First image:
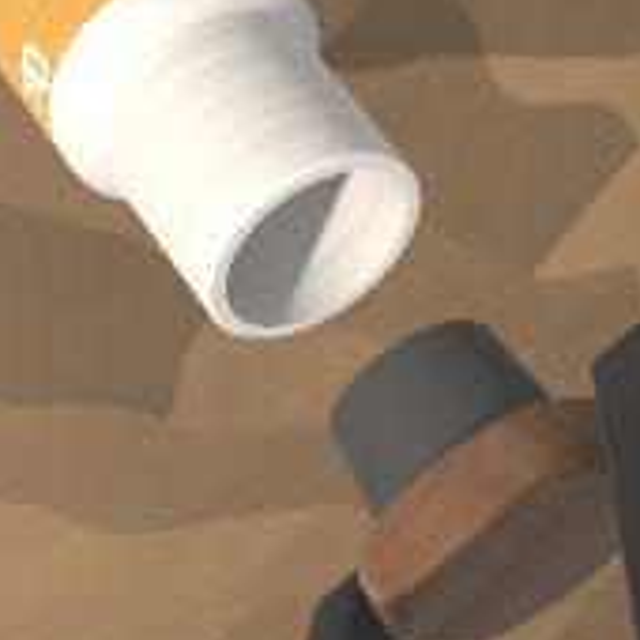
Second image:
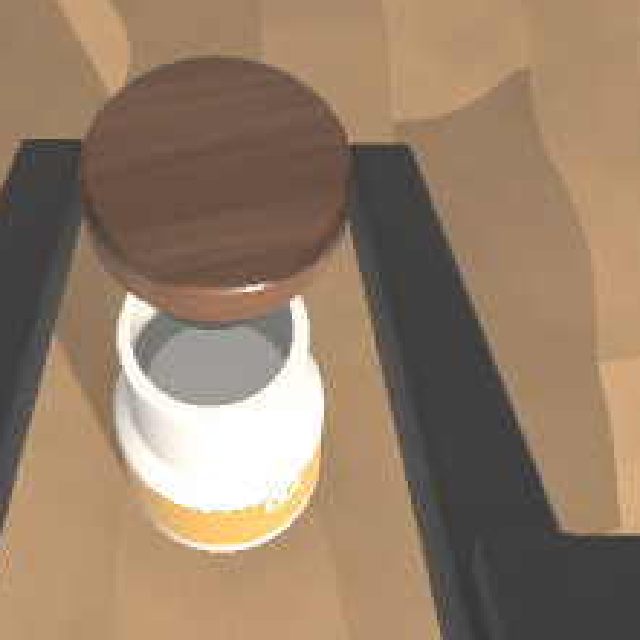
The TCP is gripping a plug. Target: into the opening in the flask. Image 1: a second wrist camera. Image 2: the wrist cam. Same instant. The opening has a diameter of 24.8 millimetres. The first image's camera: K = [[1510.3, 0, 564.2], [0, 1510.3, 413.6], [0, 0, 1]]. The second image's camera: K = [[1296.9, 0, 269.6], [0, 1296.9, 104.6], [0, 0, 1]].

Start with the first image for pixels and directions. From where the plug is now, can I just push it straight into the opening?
No. Tilt the plug's tail end 3° right, pivoting on its leading end. Shift the plug 0.001 m right and 0.001 m closer to the camera. Then guide it straight in.

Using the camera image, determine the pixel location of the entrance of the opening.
(319,251)

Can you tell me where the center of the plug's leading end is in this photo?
(414,386)

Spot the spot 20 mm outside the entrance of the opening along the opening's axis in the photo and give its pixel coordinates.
(412,371)

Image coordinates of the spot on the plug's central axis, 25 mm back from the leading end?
(533,558)

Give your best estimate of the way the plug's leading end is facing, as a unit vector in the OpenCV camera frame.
[-0.55, -0.74, 0.39]

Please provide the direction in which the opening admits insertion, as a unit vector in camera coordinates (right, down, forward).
[-0.59, -0.72, 0.38]

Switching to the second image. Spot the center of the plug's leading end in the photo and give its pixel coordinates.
(215,257)

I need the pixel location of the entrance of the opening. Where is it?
(212,328)

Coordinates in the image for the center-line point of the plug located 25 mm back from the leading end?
(216,166)

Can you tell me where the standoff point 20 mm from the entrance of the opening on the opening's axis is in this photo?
(206,268)

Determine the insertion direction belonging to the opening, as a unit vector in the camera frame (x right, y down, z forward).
[0.00, 0.56, 0.83]

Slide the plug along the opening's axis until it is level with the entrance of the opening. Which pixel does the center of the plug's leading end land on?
(220,321)

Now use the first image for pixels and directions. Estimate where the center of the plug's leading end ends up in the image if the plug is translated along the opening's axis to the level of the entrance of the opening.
(317,261)

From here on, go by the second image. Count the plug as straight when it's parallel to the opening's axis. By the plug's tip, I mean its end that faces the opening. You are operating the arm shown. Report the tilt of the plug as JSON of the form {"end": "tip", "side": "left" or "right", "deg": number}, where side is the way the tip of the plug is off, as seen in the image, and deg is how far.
{"end": "tip", "side": "left", "deg": 2}

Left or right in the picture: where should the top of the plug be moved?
Left
